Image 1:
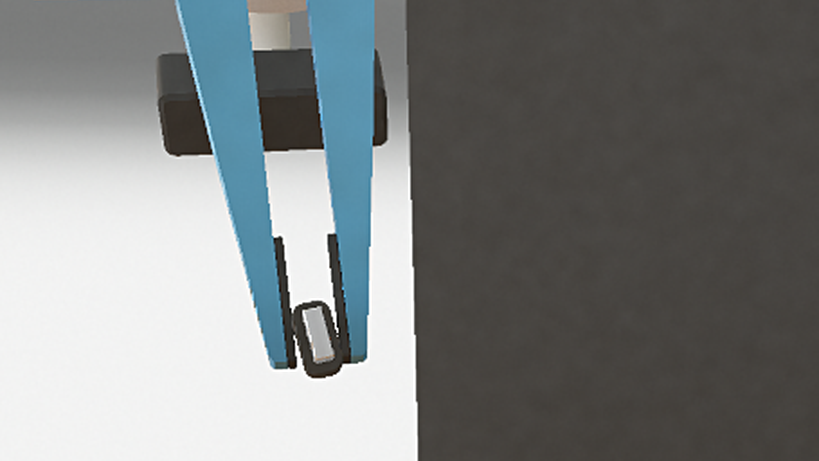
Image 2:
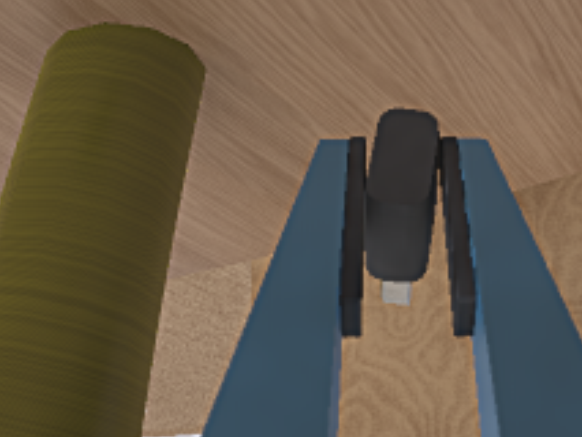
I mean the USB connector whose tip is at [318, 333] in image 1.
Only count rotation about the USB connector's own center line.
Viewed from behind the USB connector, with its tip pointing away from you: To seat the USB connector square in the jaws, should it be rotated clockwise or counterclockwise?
counterclockwise
